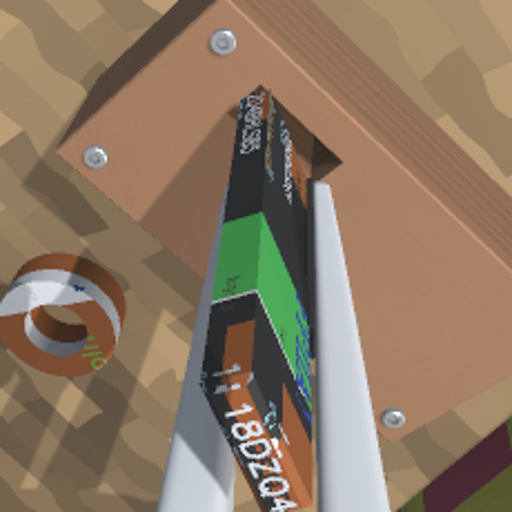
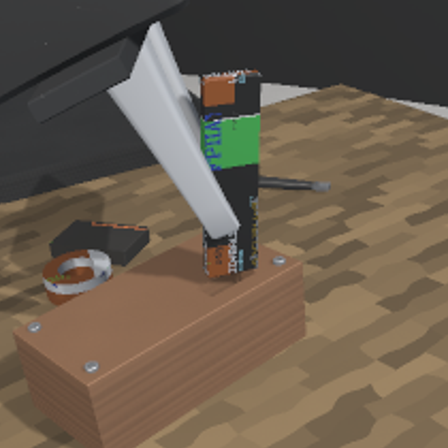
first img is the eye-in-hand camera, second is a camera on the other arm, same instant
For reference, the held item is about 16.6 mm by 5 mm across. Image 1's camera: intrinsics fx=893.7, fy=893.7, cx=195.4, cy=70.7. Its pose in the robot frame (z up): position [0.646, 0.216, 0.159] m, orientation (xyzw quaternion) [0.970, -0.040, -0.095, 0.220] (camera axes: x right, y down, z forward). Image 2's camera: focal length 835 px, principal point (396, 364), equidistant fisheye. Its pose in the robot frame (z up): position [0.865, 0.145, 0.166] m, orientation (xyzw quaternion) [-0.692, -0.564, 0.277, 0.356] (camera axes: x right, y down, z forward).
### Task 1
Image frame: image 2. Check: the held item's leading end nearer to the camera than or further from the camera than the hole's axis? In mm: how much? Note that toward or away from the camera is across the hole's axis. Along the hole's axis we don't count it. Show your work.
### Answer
Image 2: tip at (230, 270), hole at (226, 280)
Image 1: tip at (274, 136), hole at (285, 137)
Let g be the gap along the axis, d the offset away from image 2's camera, and s the offset to the right in image 2
s ≈ 1.8 mm
In image 2 it looks 3.0 mm out along the axis: 0.87 g + 0.5 d = 3.0
In image 1 it looks -1.8 mm across the axis (right is positive): -0.98 d - 0.22 s = -1.8
Solving: g = 2.6 mm, d = 1.4 mm
Answer: 1.4 mm further

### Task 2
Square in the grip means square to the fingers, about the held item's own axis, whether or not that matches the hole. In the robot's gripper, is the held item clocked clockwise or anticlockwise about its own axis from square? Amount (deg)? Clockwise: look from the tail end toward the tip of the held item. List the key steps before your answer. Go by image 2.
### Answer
Across its tip, its midline runs from (208, 275) to (252, 266)
Square in the fingers, that would run from (207, 271) to (254, 270)
So it's rolled about 19° anticlockwise
Answer: 19 degrees anticlockwise

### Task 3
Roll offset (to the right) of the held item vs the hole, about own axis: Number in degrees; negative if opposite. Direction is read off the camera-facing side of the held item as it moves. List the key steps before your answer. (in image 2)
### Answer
Across its tip, its midline runs from (208, 275) to (252, 266)
Matched to the hole, that would run from (213, 280) to (247, 261)
So it's rolled about 24° to the left
Answer: -24

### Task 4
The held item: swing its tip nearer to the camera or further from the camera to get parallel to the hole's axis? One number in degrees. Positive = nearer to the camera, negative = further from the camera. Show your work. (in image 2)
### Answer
If it were straight, the held item would be seen about 61° from end-on
It's seen about 56° from end-on
Its tail end leans 61 - 56 = 5° nearer to the camera, so its tip points further from the camera
Answer: 5

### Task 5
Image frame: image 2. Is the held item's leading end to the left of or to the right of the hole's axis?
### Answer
Right

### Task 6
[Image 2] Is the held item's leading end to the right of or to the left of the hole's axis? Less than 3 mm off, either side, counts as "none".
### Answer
none

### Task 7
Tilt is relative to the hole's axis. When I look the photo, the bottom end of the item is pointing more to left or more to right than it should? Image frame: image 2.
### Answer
left
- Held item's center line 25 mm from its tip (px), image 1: (269, 216)
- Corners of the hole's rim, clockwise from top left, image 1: (227, 112), (260, 84), (343, 162), (308, 188)
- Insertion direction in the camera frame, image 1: [0.17, -0.43, 0.88]
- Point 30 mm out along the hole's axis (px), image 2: (218, 196)
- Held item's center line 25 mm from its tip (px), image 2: (230, 203)
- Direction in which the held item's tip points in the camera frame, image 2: [-0.10, 0.77, 0.63]
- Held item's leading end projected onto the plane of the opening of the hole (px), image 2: (231, 277)
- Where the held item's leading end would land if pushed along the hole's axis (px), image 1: (275, 128)

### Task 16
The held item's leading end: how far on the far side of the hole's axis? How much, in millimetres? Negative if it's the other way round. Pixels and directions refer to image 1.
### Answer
-1.4

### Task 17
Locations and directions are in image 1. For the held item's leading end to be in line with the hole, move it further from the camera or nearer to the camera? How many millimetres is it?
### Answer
1.4 mm further
